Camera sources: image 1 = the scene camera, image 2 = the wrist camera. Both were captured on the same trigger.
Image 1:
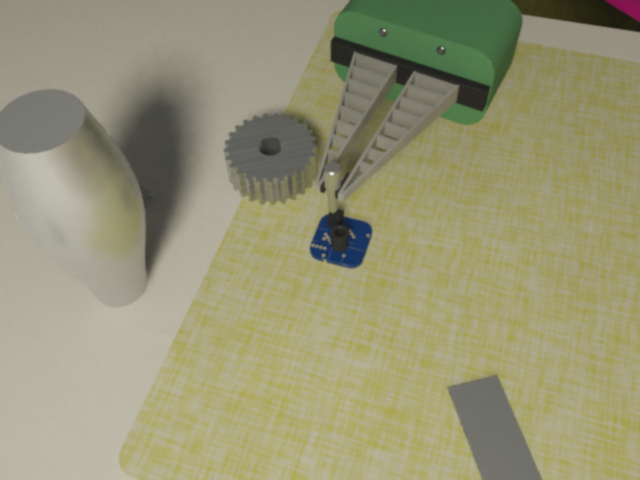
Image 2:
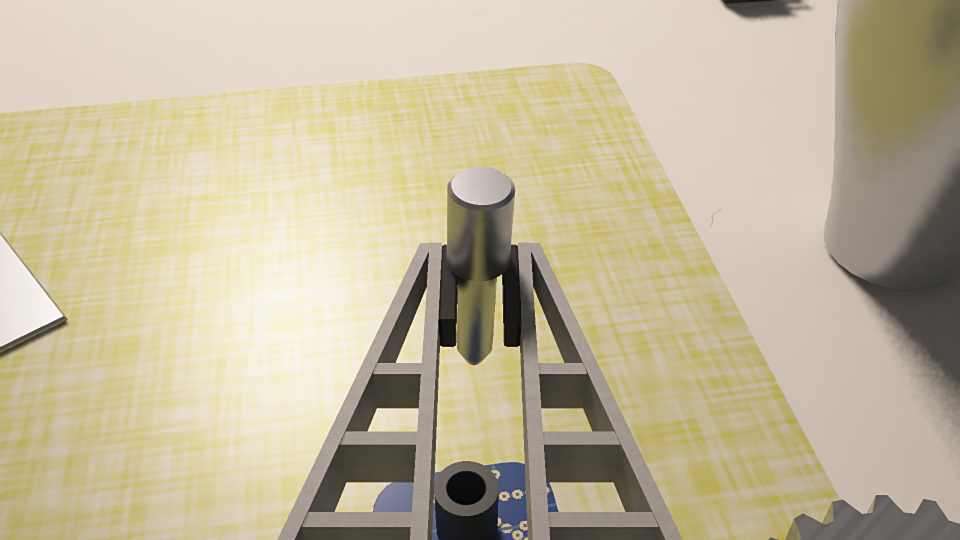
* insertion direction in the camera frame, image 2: [0.00, 0.74, 0.68]
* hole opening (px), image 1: [339, 232]
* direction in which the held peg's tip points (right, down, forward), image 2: [-0.03, 0.71, 0.71]
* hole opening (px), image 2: [466, 487]
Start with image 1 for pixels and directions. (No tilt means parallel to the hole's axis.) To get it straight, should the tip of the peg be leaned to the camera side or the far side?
Lean it 3° to the far side.
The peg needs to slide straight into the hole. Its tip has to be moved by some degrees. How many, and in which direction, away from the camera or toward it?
3 degrees, away from the camera.
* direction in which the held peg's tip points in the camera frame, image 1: [0.03, 0.61, 0.79]
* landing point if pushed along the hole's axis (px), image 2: [474, 459]
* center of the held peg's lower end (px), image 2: [473, 359]
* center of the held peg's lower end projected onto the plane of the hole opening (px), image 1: [333, 238]
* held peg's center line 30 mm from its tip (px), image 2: [480, 203]
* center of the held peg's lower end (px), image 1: [333, 211]
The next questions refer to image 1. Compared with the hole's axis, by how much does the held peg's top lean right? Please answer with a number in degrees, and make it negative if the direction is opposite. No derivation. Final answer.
-1
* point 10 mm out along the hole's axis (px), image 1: [339, 221]
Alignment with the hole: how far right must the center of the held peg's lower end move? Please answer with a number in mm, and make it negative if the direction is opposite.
3.6
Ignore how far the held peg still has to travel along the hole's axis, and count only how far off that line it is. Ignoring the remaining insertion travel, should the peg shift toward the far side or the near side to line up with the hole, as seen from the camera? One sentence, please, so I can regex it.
It should shift toward the far side.
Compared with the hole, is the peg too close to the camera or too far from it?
Too close
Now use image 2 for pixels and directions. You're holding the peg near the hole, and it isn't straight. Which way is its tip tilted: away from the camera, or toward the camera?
away
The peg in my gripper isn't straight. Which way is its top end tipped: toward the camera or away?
Toward the camera.
